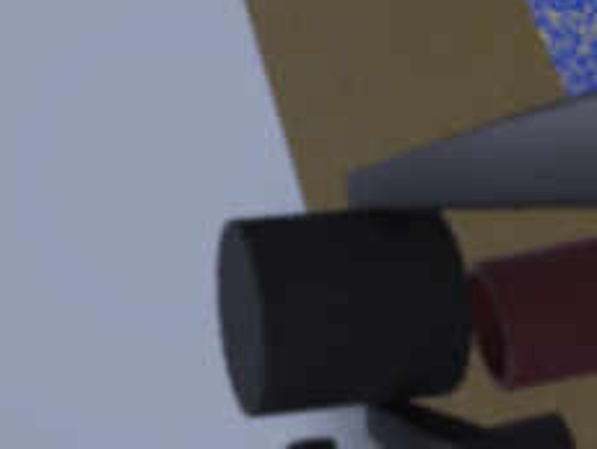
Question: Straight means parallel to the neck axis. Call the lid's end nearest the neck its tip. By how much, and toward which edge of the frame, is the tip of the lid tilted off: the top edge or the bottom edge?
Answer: 6° toward the bottom edge

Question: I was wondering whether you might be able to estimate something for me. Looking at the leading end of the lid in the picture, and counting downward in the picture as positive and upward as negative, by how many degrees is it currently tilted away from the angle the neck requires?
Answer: +6°

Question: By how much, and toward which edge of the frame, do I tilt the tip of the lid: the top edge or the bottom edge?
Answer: 6° toward the top edge

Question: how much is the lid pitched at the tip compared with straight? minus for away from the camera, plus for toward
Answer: -8°

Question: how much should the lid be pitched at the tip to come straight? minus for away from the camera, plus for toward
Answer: +8°

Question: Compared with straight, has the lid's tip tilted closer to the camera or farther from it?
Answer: Farther from the camera.

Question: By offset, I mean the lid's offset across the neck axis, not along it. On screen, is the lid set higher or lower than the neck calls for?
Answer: higher
